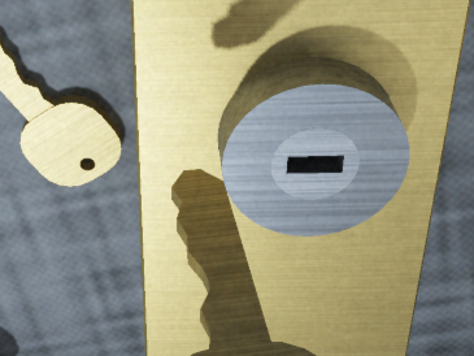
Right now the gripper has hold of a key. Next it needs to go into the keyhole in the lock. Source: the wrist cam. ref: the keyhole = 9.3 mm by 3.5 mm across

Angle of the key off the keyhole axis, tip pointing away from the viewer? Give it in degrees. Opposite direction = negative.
-11.1
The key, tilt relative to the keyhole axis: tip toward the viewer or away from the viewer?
toward
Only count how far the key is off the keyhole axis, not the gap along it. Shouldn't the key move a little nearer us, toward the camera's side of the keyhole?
No
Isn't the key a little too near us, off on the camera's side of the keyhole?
Yes
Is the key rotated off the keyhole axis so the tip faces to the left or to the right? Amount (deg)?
left, 5.8 degrees
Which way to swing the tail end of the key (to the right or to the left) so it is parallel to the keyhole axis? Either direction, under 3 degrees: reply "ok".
left
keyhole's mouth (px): (315, 164)
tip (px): (191, 175)
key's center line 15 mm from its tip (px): (211, 254)
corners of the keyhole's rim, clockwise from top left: (287, 156), (344, 155), (342, 172), (286, 173)
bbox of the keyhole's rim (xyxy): [286, 155, 344, 173]
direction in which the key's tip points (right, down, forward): [-0.12, -0.62, 0.77]
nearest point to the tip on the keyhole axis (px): (327, 204)
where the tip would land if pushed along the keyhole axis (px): (188, 137)
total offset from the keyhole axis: 22 mm
